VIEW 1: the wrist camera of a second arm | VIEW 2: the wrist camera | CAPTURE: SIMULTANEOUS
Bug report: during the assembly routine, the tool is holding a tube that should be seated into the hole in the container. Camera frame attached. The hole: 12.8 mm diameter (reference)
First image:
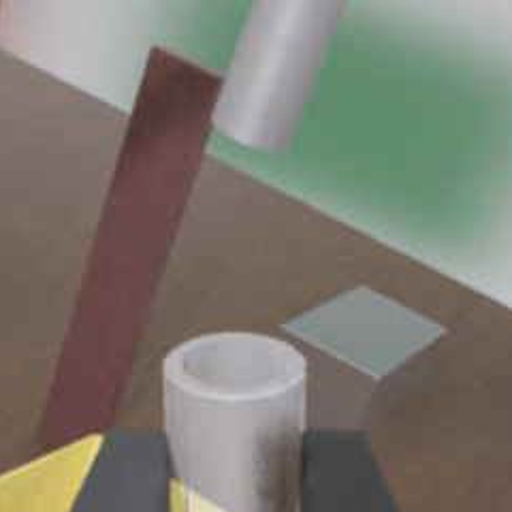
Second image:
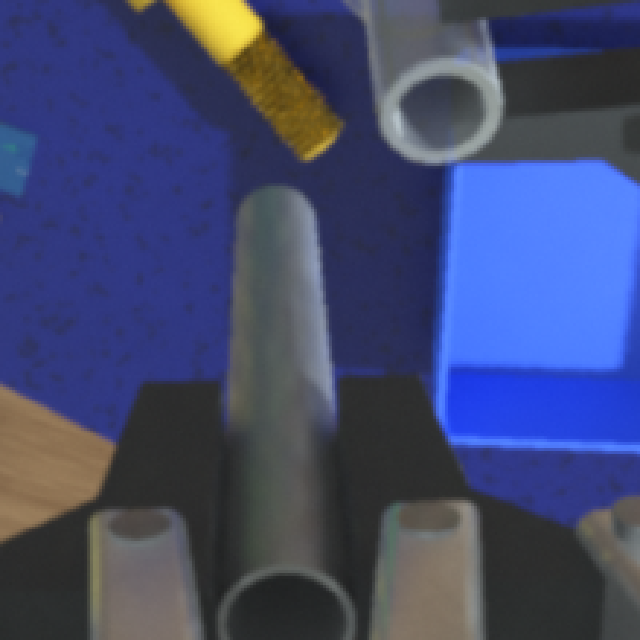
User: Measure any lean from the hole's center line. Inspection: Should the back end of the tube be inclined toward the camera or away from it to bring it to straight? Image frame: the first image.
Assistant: The back end should be inclined 2° away from the camera.

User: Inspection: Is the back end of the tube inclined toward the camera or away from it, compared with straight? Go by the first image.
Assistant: The back end is inclined 2° toward the camera.

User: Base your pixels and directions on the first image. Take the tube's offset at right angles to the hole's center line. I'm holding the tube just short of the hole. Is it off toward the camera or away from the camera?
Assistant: It's off away from the camera.

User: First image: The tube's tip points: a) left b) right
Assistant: a

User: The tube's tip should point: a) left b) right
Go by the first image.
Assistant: b

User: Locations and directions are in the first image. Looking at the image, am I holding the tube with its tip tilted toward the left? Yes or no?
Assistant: Yes

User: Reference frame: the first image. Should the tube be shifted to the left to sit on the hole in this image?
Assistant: Yes

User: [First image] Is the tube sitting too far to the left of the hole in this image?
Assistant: No
